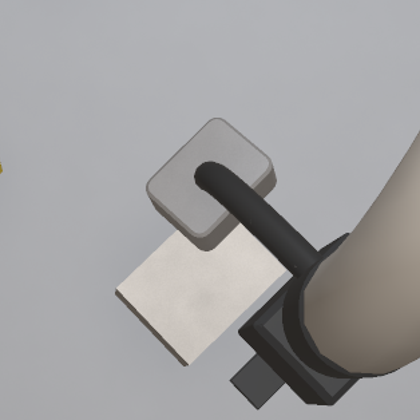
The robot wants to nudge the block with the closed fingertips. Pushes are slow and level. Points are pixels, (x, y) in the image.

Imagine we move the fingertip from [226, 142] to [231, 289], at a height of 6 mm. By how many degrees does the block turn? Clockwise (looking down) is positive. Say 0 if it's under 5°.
16
